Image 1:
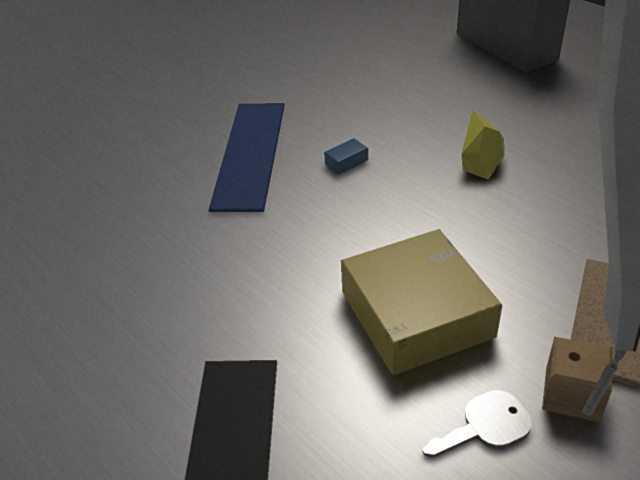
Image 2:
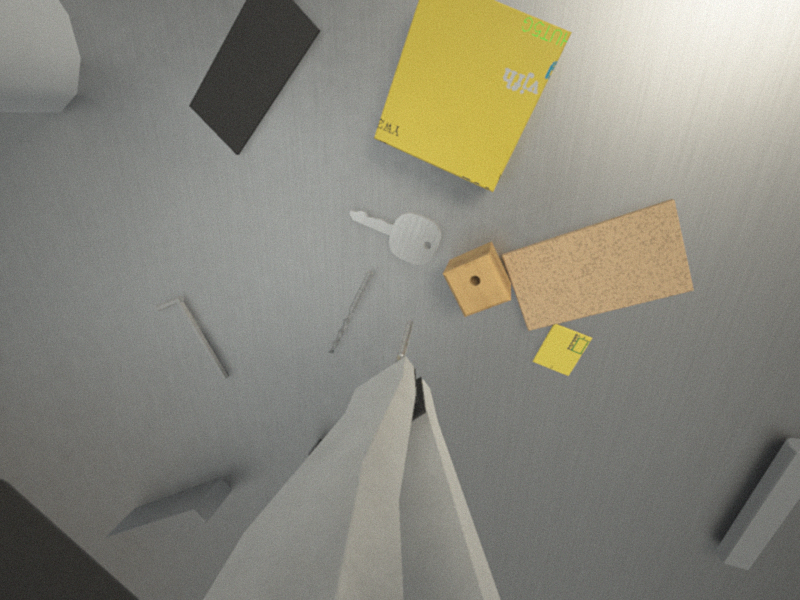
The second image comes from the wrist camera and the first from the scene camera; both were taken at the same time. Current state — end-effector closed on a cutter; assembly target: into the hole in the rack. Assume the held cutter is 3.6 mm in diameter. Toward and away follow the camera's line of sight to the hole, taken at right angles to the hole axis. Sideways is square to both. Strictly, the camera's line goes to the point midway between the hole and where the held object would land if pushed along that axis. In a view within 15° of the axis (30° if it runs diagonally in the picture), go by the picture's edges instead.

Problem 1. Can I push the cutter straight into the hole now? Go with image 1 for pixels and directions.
Not yet. Swing the cutter's tail end 6.0° left and 3.9° toward the camera, pivoting on its leading end. Move the cutter 10.6 mm left and 32.8 mm away from the camera. Then slide it straight in.
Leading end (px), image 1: (587, 412)
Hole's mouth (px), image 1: (574, 356)
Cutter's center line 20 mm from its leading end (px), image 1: (605, 379)
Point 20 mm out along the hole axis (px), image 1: (583, 325)
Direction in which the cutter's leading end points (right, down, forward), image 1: [-0.07, 0.75, 0.66]
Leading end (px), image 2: (410, 323)
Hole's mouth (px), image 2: (475, 280)
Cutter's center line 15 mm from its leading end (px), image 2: (405, 340)
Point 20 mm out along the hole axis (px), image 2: (470, 297)
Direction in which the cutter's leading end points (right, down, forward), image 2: [0.16, -0.46, 0.87]
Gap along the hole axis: 9.8 mm
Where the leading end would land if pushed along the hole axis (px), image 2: (414, 314)
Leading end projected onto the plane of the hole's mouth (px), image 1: (582, 426)
